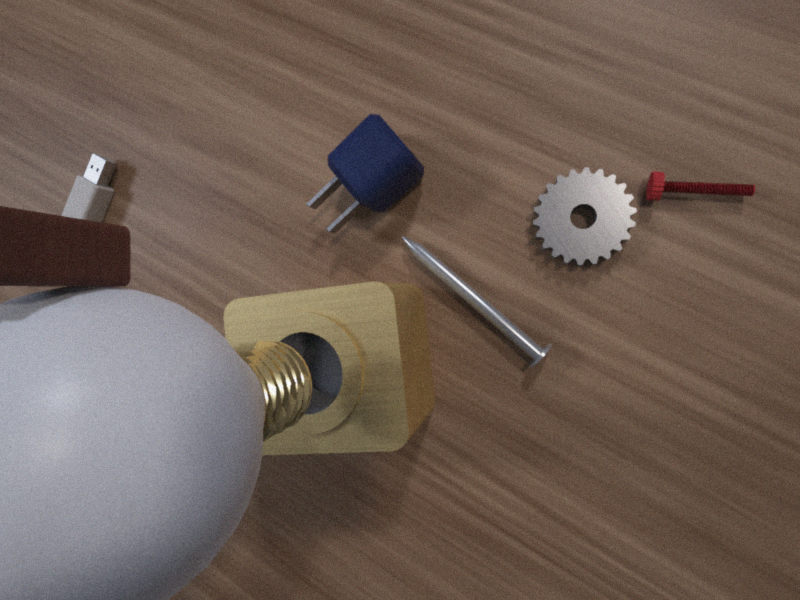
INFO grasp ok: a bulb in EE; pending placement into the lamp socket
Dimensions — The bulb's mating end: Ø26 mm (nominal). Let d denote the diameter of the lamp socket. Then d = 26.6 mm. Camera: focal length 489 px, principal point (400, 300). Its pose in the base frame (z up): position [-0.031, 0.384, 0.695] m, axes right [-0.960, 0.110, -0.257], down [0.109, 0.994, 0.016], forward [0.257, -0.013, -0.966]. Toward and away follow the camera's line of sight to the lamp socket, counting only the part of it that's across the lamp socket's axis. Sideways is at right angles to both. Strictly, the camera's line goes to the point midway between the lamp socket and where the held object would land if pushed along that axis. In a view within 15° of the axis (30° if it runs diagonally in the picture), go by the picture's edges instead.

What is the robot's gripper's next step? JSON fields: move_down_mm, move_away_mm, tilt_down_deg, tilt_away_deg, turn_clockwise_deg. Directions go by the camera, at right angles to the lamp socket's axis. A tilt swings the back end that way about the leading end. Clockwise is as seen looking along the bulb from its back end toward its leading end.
{"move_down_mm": 0.1, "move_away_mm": 0.0, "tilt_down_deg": 0, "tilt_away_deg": 0, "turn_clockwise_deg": 0}

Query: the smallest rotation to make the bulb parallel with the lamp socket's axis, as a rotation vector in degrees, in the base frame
[0, 0, 0]

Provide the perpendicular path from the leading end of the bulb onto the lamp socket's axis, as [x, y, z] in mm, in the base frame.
[0.0, 0.1, 0.0]

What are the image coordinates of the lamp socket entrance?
(303, 373)

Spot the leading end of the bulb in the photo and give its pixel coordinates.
(272, 384)

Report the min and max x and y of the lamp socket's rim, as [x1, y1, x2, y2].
[266, 332, 342, 414]

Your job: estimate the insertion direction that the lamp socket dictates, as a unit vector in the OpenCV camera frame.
[0.26, -0.02, 0.97]

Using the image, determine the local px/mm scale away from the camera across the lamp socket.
2.8

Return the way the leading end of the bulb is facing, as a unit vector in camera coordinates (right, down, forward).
[0.26, -0.02, 0.97]

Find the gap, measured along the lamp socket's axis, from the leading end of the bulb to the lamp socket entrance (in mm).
19.9 mm

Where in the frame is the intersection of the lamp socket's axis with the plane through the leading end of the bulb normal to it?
(272, 384)

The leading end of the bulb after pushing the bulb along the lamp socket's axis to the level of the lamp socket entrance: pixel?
(303, 373)
